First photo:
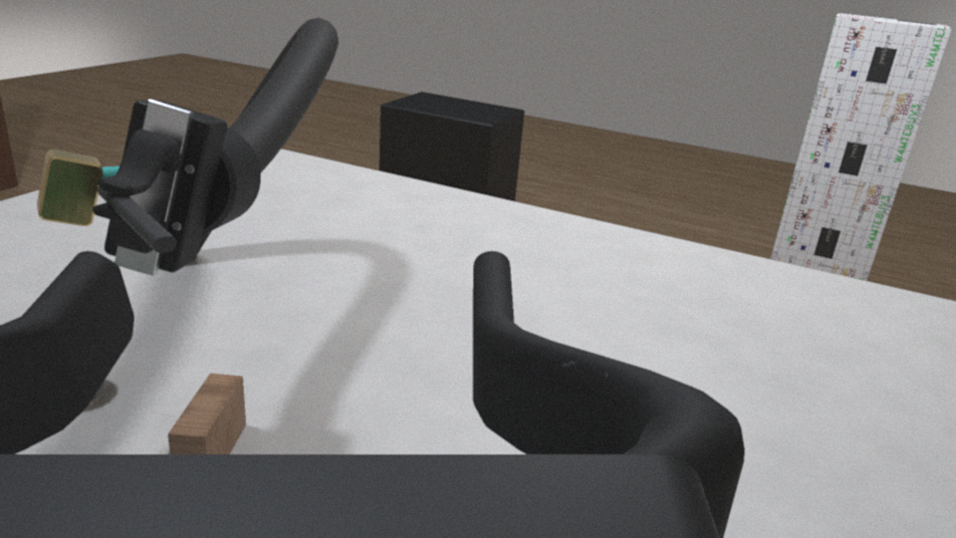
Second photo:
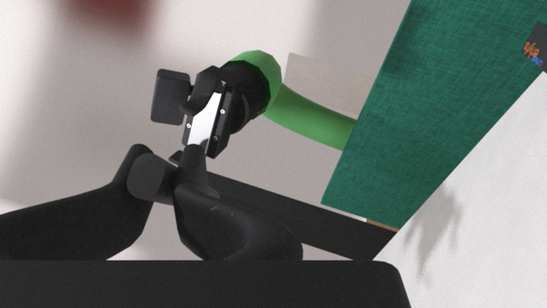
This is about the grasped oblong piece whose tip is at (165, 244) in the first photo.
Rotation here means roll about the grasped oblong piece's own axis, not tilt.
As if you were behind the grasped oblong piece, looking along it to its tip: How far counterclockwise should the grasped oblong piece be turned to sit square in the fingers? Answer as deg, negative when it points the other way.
18
